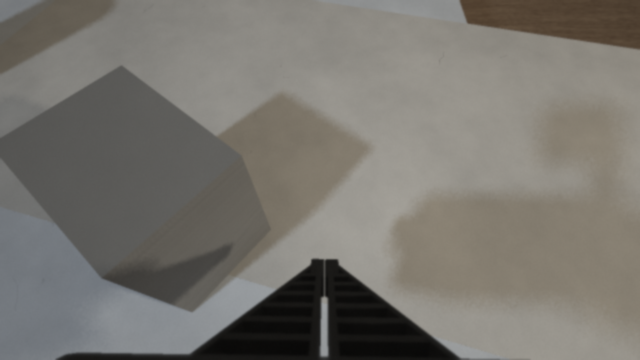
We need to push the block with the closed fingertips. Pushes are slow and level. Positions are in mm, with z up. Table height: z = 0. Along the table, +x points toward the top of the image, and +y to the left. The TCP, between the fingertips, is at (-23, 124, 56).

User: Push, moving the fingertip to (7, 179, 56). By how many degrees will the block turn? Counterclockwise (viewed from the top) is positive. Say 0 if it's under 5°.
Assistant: 0

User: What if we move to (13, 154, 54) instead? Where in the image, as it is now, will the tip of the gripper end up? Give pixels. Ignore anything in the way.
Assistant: (262, 192)

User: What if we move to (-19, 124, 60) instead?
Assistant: (324, 255)

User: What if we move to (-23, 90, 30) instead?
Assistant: (397, 282)

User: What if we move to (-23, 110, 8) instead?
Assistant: (351, 291)

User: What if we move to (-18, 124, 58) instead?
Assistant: (324, 254)
